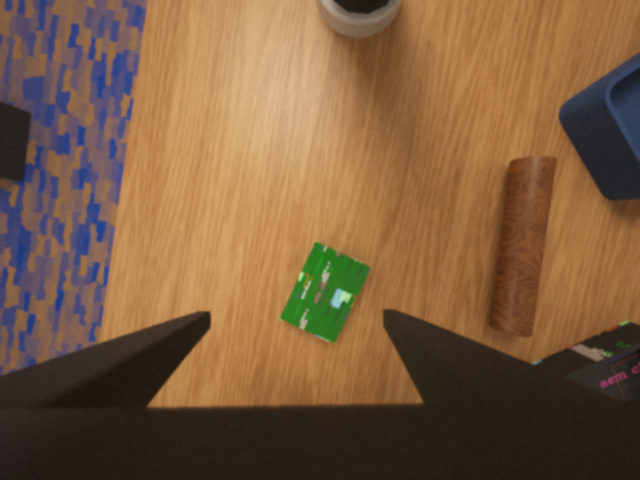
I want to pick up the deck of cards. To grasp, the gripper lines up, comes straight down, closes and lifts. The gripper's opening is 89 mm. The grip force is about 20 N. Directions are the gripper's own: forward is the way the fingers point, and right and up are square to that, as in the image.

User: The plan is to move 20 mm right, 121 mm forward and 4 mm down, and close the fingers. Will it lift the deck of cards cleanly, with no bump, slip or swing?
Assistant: No

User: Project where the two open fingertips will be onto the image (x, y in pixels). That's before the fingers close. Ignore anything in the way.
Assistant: [281, 276] and [370, 275]

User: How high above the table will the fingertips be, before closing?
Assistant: 27 mm

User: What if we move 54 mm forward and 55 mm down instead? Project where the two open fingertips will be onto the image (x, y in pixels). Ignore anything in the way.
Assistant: [243, 364] and [363, 362]

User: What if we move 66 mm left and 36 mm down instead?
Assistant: [86, 387] and [257, 384]
